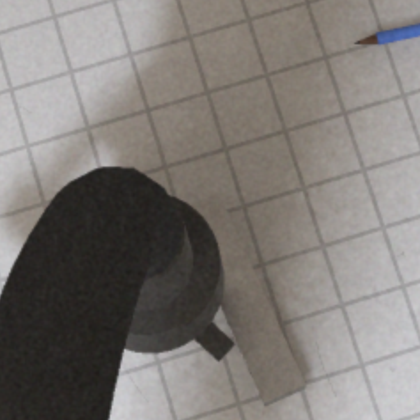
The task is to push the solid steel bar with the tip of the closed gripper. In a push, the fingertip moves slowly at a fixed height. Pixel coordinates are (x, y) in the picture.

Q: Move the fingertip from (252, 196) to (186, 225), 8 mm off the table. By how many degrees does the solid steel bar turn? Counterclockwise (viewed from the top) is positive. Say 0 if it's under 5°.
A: 24

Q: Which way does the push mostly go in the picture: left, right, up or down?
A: left
